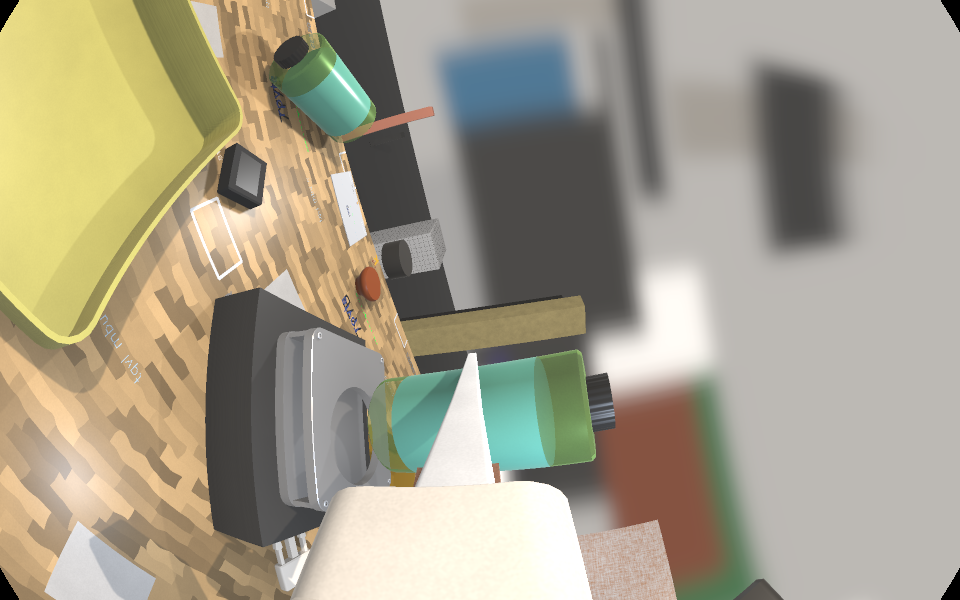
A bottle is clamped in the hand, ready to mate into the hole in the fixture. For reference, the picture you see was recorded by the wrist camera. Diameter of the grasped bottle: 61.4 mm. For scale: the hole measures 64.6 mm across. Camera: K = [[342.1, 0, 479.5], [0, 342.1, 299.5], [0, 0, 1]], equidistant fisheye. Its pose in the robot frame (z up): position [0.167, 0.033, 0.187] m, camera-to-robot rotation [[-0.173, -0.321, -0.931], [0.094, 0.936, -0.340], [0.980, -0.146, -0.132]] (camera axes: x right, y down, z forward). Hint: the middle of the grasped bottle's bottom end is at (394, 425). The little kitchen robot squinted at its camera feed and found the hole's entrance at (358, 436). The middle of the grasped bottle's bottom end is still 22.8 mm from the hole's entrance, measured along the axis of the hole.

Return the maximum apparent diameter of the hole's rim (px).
98

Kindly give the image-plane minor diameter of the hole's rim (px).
50

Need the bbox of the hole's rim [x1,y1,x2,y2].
[330, 387, 380, 485]

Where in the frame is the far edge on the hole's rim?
(380, 435)

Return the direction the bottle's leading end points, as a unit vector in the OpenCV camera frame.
[-0.94, 0.20, 0.28]

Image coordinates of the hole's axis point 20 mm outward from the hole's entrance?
(386, 435)

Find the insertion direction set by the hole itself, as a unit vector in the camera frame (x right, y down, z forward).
[-0.98, 0.15, 0.13]

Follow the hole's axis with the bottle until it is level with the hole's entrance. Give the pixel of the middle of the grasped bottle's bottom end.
(363, 426)

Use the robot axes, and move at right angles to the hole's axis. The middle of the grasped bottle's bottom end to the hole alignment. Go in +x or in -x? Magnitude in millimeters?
8.0 mm +x

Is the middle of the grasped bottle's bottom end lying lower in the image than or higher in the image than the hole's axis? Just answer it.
Higher

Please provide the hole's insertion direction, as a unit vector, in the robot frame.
[0.00, 0.00, -1.00]

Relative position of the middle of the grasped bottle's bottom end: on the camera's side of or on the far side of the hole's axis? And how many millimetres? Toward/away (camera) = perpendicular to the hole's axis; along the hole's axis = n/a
7.9 mm to the far side

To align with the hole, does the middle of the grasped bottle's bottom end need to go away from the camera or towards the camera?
Towards

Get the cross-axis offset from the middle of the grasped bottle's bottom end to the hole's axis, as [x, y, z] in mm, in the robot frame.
[8.0, 6.6, 0.0]

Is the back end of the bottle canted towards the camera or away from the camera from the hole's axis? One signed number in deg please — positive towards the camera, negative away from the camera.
+9

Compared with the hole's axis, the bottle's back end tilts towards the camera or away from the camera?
Towards
